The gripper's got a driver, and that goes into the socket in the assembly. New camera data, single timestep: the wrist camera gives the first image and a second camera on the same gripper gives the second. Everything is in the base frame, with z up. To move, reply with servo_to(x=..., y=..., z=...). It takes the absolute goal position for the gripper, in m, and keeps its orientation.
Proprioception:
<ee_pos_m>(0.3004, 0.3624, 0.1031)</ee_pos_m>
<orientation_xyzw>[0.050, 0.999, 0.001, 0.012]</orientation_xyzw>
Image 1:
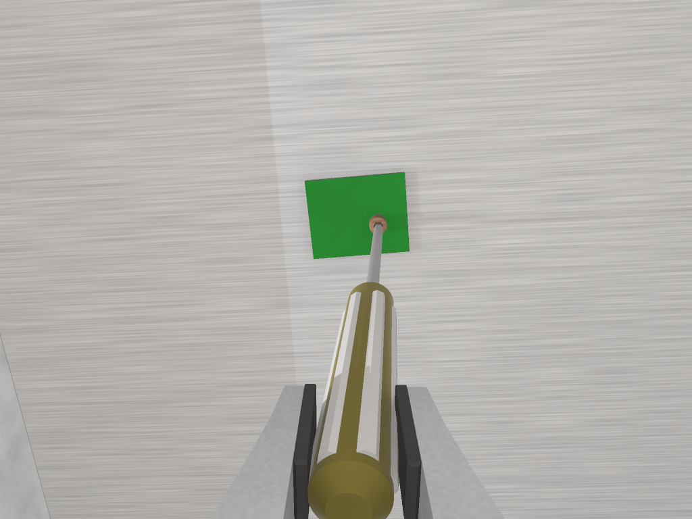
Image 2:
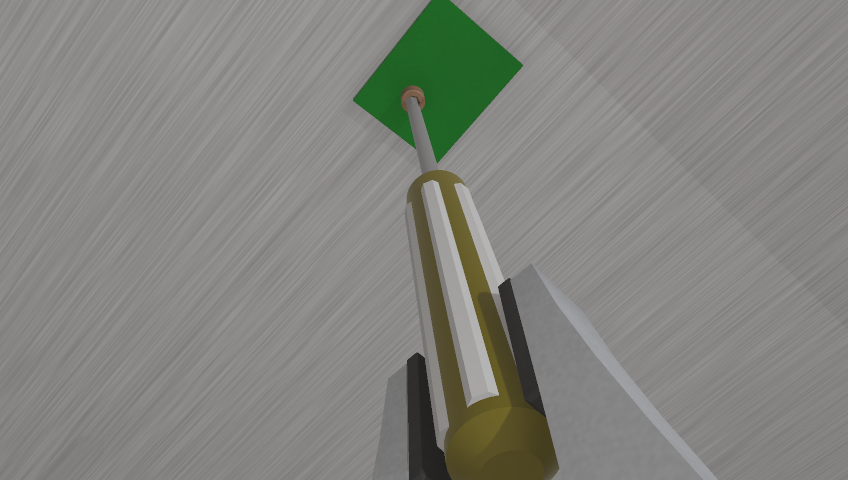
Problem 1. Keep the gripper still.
servo_to(x=0.3004, y=0.3624, z=0.1031)
